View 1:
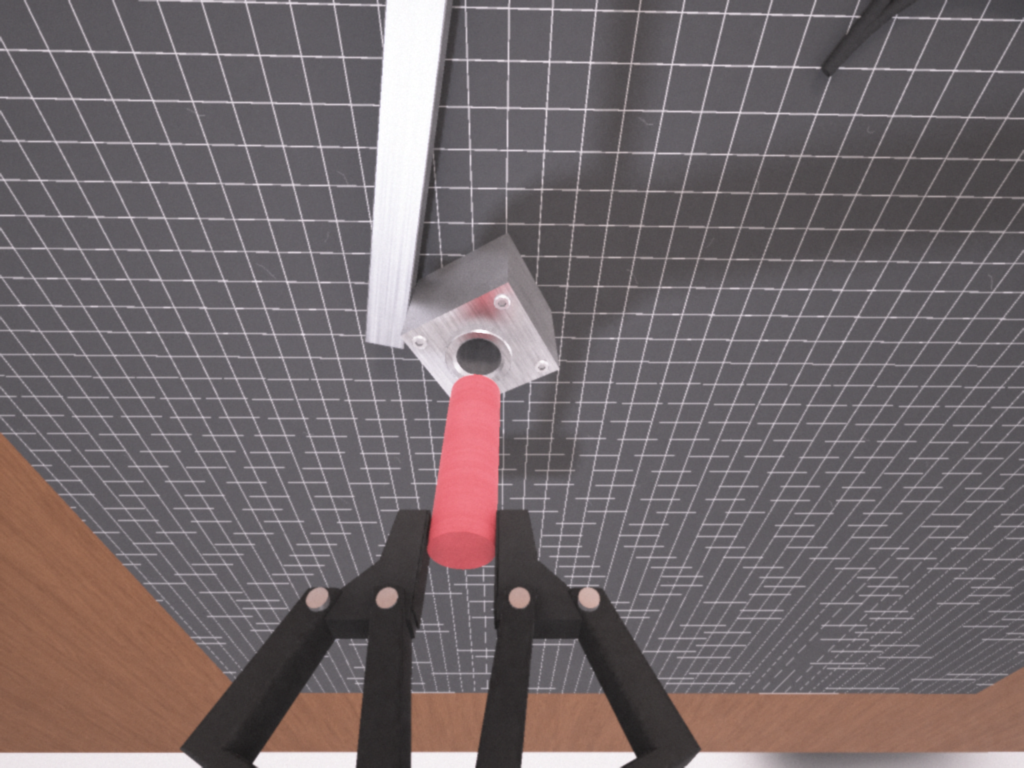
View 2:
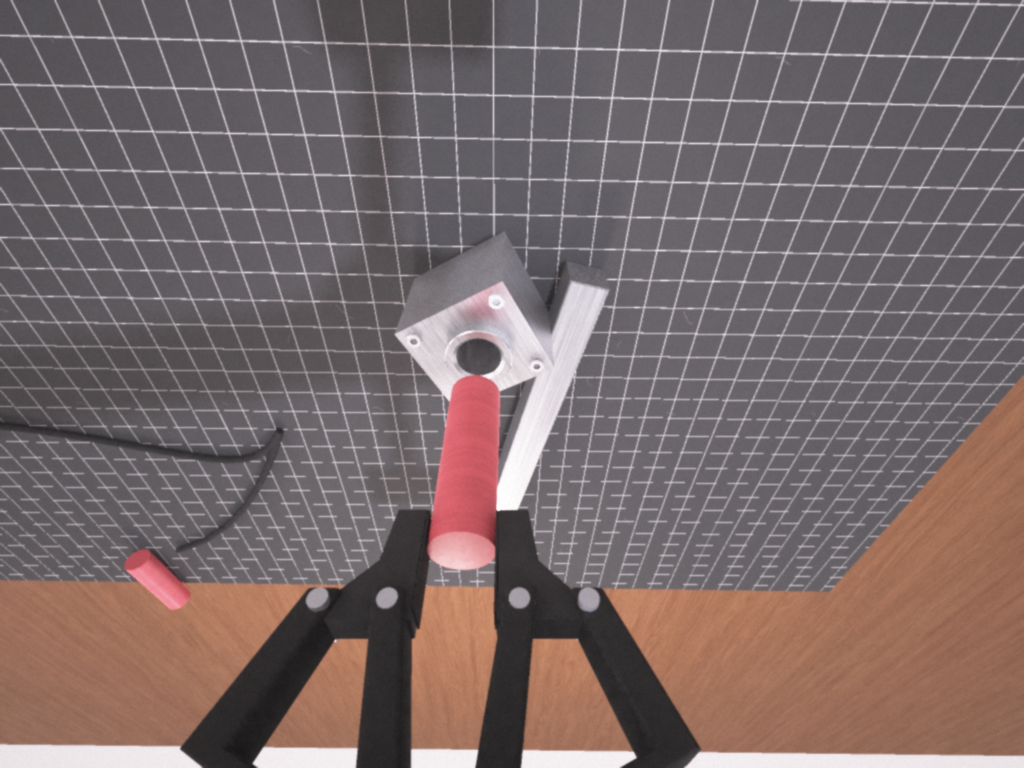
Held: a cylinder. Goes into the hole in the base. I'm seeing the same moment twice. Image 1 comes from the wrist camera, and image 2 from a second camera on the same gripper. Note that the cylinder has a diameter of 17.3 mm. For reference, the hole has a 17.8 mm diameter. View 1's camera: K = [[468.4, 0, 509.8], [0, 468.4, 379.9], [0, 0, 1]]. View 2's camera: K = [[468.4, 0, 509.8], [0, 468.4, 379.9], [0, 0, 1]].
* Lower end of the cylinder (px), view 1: (475, 393)
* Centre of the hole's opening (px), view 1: (478, 359)
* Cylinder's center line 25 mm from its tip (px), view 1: (471, 445)
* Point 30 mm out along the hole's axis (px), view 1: (474, 411)
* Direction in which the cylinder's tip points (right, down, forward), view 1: [0.00, -0.62, 0.78]
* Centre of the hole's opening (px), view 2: (478, 359)
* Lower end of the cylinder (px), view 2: (475, 394)
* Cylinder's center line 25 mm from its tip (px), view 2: (471, 446)
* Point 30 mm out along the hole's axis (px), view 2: (473, 411)
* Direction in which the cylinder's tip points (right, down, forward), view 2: [0.00, -0.62, 0.78]
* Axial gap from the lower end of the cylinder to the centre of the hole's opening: 20.8 mm
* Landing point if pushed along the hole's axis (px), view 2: (478, 359)
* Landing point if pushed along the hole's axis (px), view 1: (478, 359)

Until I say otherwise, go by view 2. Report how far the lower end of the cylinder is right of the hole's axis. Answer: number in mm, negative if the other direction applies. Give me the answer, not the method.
+0.1

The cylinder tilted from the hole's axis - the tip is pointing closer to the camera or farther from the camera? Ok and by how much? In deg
0°
